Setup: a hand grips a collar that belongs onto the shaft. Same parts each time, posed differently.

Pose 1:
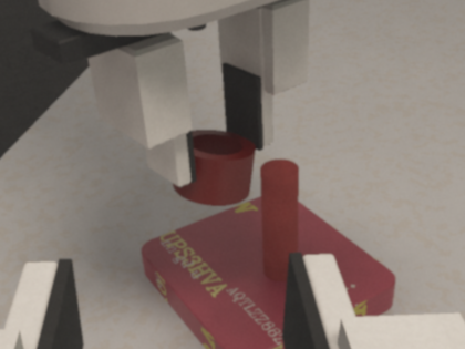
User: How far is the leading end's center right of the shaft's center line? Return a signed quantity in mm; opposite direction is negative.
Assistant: -23.7
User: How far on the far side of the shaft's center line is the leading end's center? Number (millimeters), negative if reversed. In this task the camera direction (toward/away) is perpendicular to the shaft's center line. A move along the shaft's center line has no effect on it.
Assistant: -19.7

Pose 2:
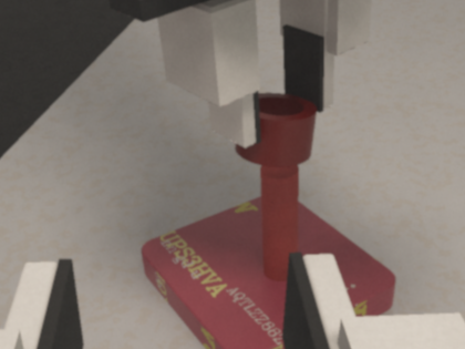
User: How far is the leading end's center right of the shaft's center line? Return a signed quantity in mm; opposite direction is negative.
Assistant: -2.2
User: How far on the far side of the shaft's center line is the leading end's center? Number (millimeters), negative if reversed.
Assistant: -11.1

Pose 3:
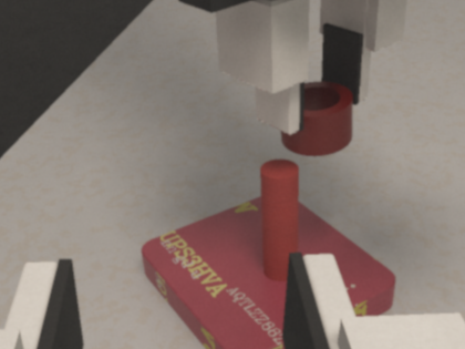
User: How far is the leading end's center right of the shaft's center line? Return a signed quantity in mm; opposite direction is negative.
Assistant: 13.2
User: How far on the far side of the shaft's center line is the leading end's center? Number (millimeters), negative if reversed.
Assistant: 8.6

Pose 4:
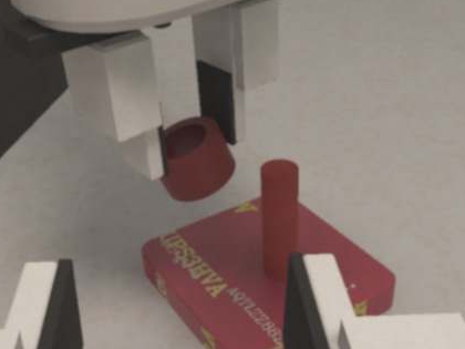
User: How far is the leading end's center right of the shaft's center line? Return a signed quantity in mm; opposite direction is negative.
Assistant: -27.4
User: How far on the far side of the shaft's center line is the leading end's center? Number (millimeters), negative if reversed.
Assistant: -10.3

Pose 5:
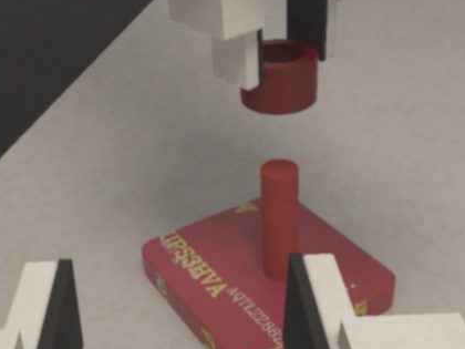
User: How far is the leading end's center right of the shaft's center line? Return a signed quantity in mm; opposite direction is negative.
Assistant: 0.0
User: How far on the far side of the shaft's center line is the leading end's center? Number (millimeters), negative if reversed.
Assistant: 0.0

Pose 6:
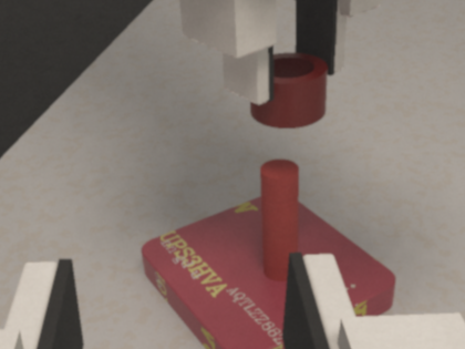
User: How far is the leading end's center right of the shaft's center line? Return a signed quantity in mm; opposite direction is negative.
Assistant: 3.1
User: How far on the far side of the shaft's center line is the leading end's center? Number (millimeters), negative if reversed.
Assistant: 0.8

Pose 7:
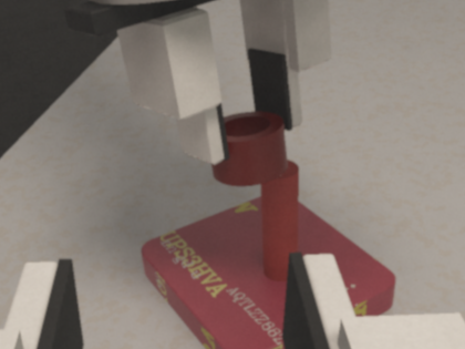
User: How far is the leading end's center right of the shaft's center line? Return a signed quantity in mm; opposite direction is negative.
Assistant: -10.2
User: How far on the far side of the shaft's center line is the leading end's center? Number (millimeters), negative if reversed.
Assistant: -12.2

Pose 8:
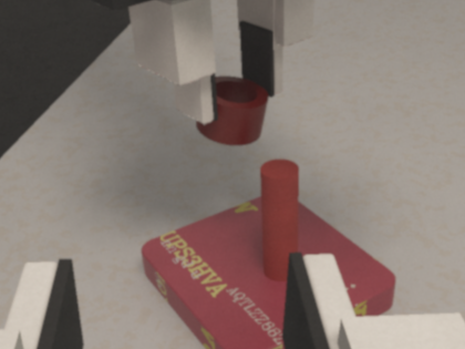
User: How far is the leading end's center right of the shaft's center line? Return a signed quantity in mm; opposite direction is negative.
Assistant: -18.4
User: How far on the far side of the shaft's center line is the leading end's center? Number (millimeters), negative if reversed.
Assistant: 24.1
